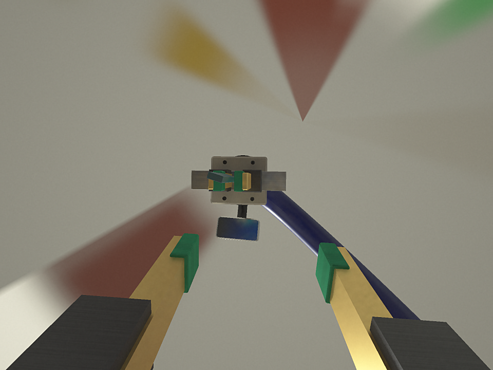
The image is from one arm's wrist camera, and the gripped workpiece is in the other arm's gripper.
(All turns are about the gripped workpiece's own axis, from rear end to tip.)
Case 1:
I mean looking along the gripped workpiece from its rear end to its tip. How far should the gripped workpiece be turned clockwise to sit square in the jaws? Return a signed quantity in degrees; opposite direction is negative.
18
